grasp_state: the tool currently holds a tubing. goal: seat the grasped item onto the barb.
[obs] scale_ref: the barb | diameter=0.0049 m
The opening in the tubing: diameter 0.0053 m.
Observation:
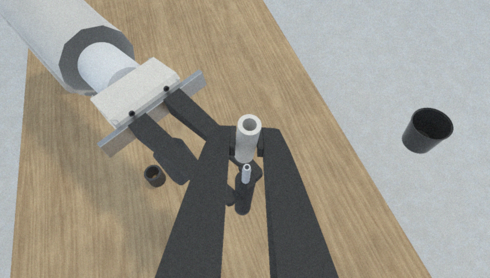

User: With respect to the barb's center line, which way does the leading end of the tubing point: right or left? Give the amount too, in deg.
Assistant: left, 2°
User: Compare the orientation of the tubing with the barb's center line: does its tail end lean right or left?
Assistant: right
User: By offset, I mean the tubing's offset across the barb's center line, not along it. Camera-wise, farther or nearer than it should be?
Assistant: Nearer
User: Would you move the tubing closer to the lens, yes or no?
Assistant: No
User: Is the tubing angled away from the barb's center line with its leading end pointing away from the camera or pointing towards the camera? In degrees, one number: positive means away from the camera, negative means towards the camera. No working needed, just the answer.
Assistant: -1
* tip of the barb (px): [246, 167]
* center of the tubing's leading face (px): [244, 154]
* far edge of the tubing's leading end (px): [244, 145]
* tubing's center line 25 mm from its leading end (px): [248, 128]
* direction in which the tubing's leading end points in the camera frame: [-0.08, 0.44, 0.89]
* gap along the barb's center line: 25 mm
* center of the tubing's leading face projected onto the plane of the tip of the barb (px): [242, 173]
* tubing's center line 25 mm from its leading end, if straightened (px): [246, 128]
